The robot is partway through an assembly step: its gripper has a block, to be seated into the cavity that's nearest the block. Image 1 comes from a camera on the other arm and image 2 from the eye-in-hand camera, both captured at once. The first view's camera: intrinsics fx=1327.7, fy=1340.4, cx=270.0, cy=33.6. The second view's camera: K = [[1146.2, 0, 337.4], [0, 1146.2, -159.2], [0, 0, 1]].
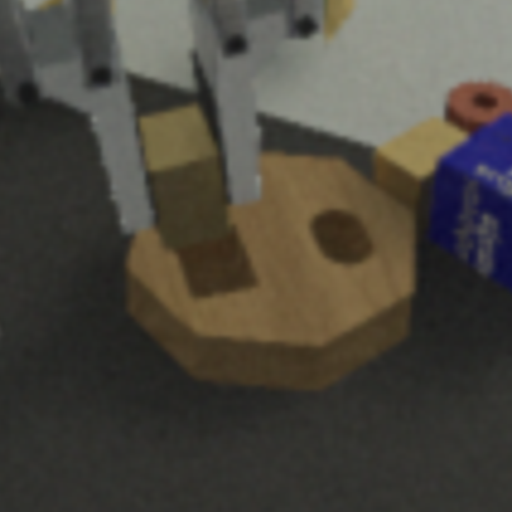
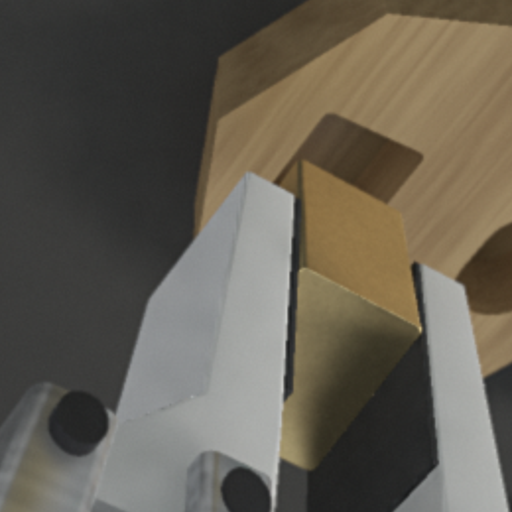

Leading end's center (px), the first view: [188, 215]
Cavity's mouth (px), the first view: [214, 259]
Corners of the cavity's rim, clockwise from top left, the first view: [168, 233], [234, 222], [261, 287], [191, 300]
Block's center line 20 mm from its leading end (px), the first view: [174, 142]
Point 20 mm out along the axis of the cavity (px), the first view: [214, 193]
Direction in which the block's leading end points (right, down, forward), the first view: [0.12, 0.88, 0.46]
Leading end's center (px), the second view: [303, 252]
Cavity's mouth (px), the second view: [332, 191]
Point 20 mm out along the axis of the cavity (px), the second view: [345, 302]
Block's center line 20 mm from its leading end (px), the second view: [307, 364]
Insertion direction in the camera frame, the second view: [-0.09, -0.43, 0.90]
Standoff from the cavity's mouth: 14.6 mm
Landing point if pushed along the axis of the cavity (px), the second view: [297, 173]
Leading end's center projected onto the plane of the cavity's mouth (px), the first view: [188, 263]
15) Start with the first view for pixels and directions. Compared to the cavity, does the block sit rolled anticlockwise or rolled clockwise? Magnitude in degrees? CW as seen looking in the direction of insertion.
Clockwise, 1°
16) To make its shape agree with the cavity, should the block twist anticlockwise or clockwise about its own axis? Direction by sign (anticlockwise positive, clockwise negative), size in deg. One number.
1
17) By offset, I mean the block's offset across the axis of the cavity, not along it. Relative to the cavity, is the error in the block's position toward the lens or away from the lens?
Toward the lens
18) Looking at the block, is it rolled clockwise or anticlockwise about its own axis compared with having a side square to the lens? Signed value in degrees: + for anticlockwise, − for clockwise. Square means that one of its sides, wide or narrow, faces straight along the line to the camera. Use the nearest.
6
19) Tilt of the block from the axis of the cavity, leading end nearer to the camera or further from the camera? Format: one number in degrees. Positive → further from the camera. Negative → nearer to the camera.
-5
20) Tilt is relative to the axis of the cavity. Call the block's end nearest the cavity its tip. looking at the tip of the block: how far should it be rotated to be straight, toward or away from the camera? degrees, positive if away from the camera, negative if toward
+5°
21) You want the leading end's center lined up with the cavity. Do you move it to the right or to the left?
Right
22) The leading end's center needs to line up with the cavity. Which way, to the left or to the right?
Right
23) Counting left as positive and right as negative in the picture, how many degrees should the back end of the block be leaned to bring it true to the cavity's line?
-8°
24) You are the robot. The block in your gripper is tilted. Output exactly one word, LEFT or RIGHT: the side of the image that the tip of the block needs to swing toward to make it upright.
LEFT
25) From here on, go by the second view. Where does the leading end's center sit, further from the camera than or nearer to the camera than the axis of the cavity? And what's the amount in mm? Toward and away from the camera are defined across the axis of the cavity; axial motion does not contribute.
Nearer, 3.9 mm
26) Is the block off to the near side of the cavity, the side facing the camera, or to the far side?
near
